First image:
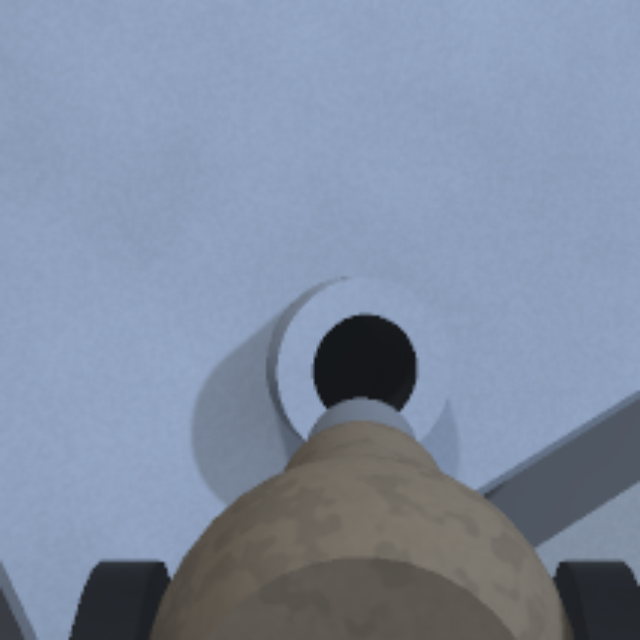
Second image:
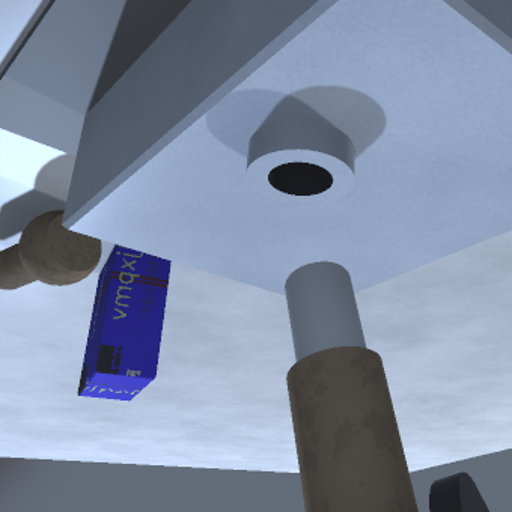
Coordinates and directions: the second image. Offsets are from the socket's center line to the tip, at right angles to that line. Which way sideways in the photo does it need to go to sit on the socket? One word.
left
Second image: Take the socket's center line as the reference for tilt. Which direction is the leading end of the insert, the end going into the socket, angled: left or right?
left
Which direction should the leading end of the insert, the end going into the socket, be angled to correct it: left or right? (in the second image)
right
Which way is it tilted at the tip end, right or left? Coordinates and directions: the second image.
left
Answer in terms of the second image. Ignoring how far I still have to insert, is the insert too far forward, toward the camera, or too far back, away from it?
It's too far forward.
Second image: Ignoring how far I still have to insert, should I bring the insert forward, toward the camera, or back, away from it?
I should bring it back.
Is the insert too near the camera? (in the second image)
Yes
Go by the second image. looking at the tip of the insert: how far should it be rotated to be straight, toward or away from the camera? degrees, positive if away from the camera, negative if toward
-12.6°
